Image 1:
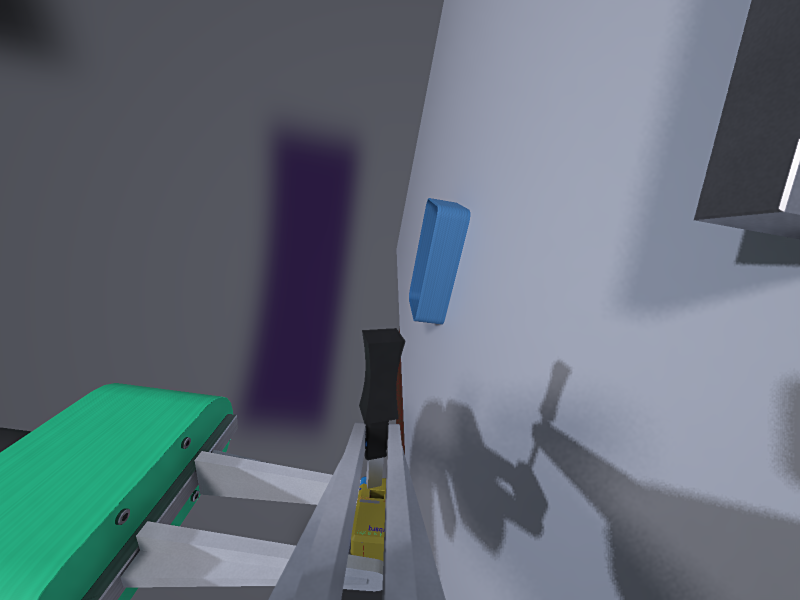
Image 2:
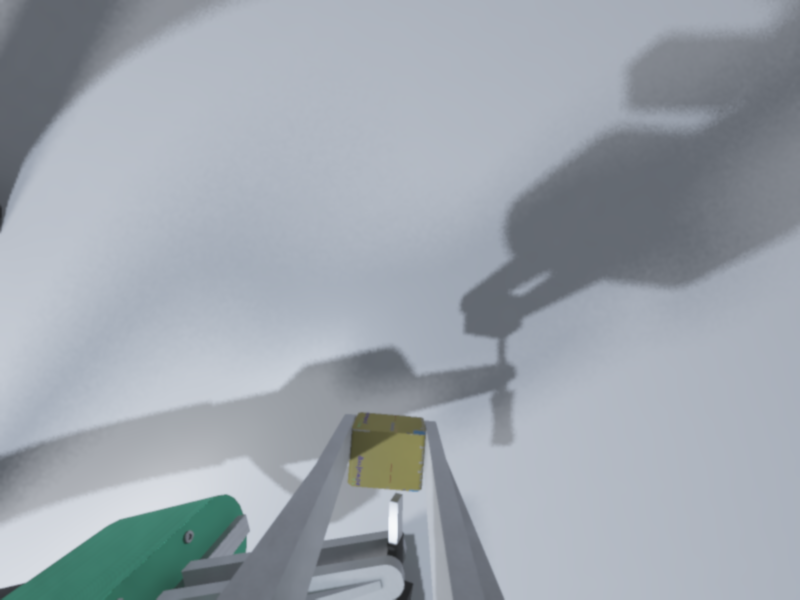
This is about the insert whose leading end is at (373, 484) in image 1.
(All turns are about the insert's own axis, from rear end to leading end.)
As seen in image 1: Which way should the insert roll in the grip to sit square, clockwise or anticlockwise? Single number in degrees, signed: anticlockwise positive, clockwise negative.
-17
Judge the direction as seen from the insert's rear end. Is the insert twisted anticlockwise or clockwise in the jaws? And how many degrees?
Anticlockwise, 17°
